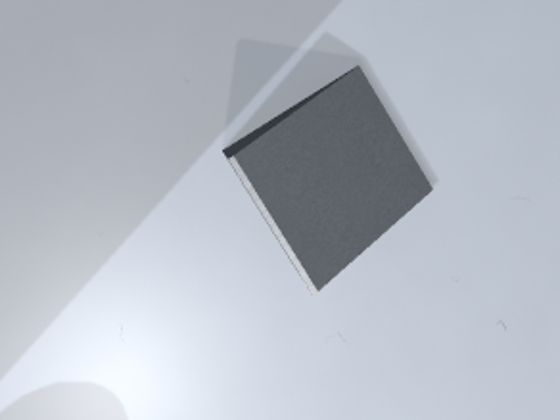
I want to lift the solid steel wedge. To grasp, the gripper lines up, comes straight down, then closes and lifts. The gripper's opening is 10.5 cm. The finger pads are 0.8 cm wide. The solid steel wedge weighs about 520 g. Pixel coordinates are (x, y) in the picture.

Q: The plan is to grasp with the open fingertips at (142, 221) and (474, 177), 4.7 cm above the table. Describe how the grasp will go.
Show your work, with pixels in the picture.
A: Way in: clear.
Between the pads: nothing. They close 0.7 cm short of it.
Answer: The fingers miss it, and close on air.
